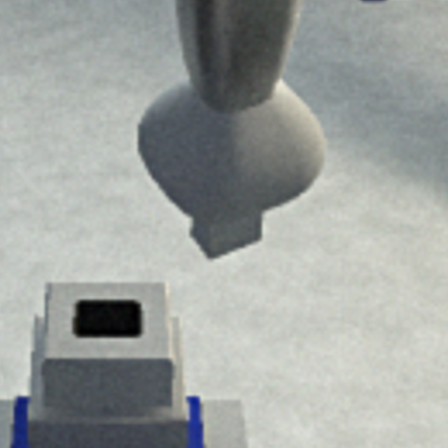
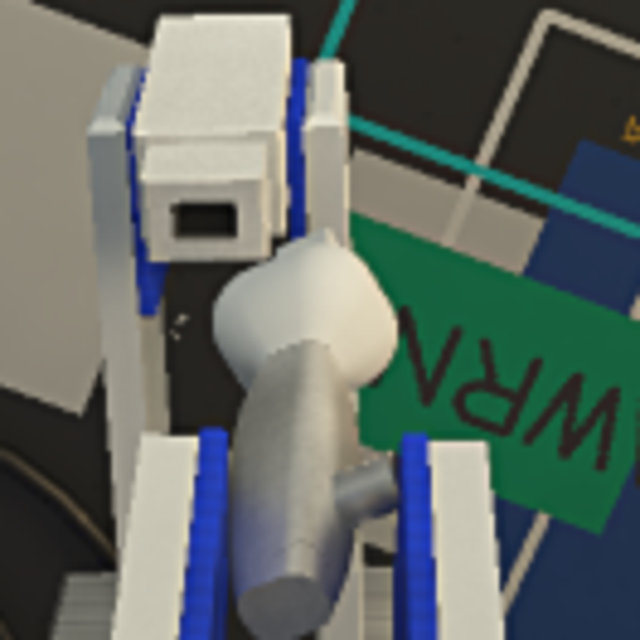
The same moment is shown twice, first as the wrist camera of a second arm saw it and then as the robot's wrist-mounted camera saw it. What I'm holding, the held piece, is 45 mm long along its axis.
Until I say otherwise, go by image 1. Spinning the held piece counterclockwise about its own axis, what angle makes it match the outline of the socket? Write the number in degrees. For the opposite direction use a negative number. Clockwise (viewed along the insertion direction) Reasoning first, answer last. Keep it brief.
Across its leading end, its midline runs from [199, 249] to [251, 228]
Matched to the socket, that would run from [195, 239] to [256, 238]
So it's rolled about 26° counterclockwise
So: -26
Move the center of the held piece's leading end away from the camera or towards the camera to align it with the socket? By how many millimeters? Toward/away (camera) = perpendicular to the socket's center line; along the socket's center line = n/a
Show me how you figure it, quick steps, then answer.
Image 1: leading end at [225, 238], socket at [107, 318]
Image 2: leading end at [310, 250], socket at [204, 220]
Let g be the gap along the axis, d the offset away from image 1's camera, and s the offset to the right in image 1
s ≈ 11.0 mm
In image 1 it looks 7.2 mm out along the axis: 0.66 g + 0.75 d - 0.05 s = 7.2
In image 2 it looks 1.5 mm out along the axis: 0.56 g - 0.83 d - 0.1 s = 1.5
Solving: g = 8.7 mm, d = 2.7 mm
So: Towards, 2.7 mm
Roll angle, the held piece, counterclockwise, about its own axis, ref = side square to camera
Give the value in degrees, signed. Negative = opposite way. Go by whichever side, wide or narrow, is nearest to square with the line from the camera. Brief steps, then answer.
Across its leading end, its midline runs from [199, 249] to [251, 228]
Square to the camera, that would run from [195, 236] to [256, 241]
So it's rolled about 33° counterclockwise
So: 33
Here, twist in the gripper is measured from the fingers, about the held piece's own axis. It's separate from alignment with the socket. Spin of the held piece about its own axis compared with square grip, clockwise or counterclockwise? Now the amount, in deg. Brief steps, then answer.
Across its leading end, its midline runs from [199, 249] to [251, 228]
Square in the fingers, that would run from [194, 238] to [256, 239]
So it's rolled about 30° counterclockwise
So: Counterclockwise, 30°
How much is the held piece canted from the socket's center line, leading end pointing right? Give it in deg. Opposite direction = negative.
1
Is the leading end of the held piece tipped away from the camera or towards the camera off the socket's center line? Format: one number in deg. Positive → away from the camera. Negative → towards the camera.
0
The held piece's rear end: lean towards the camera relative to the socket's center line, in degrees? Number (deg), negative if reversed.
0
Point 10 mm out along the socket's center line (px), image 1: [107, 244]
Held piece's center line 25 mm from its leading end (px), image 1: [236, 23]
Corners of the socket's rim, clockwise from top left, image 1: [76, 303], [138, 303], [139, 334], [76, 334]
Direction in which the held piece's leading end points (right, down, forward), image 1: [0.02, 0.84, 0.54]
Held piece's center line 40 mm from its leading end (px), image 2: [288, 560]
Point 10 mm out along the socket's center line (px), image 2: [195, 279]
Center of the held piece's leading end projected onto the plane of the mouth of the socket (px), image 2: [312, 201]
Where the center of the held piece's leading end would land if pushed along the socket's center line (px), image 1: [221, 302]
